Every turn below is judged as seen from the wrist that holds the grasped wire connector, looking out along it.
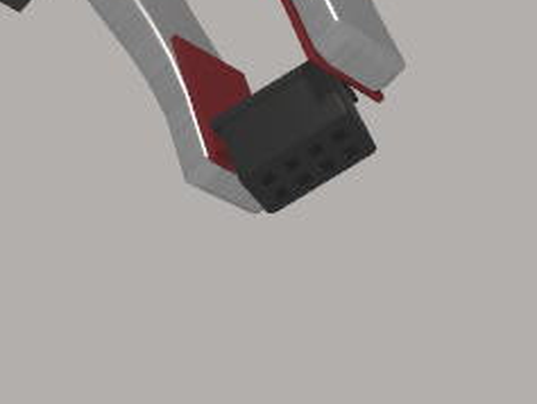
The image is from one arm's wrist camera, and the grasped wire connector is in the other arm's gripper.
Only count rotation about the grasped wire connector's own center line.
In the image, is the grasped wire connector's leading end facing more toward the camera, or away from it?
Toward
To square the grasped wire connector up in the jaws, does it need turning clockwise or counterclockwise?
Clockwise
